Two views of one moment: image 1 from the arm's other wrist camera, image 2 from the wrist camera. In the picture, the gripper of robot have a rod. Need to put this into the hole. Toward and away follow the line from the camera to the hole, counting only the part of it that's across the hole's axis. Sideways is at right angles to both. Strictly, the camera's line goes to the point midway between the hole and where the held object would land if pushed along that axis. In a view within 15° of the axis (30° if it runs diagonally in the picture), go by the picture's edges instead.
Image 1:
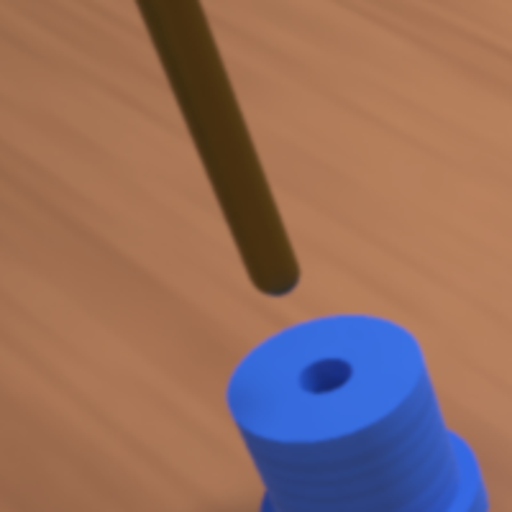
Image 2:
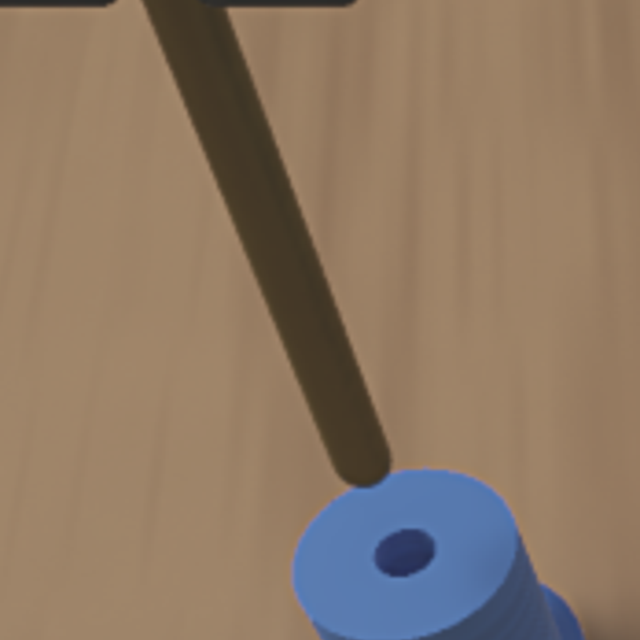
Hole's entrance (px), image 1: (325, 375)
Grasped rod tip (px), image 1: (281, 289)
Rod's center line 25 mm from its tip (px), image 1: (190, 59)
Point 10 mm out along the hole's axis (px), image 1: (293, 294)
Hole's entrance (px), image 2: (405, 552)
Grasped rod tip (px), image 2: (370, 480)
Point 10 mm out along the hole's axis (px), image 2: (365, 472)
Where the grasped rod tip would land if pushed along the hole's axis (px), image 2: (410, 563)
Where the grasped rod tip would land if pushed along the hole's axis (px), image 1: (314, 372)
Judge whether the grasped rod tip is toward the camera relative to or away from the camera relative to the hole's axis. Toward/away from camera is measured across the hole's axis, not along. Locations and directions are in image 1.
Away
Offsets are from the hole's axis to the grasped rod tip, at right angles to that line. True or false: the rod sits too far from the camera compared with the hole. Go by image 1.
True
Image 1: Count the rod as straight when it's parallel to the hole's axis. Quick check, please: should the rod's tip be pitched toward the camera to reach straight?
Yes
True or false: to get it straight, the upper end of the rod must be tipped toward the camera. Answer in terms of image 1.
False
